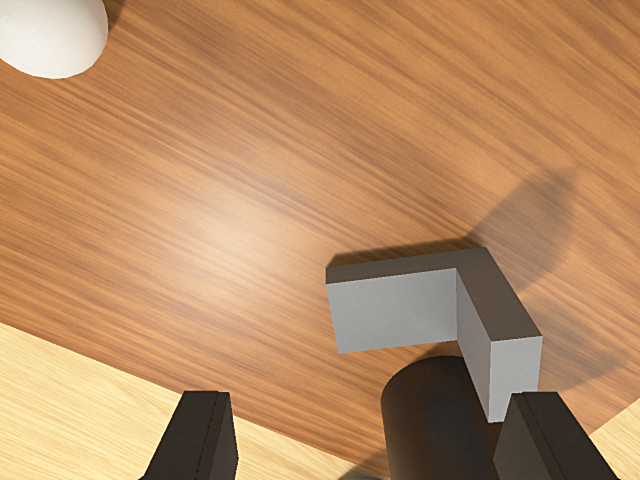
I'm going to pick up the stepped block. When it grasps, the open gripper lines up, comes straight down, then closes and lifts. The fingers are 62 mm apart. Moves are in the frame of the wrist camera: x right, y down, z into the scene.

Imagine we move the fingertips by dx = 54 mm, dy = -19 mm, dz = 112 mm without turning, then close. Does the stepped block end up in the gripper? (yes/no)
yes

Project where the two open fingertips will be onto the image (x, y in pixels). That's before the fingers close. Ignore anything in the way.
[390, 290] and [519, 290]
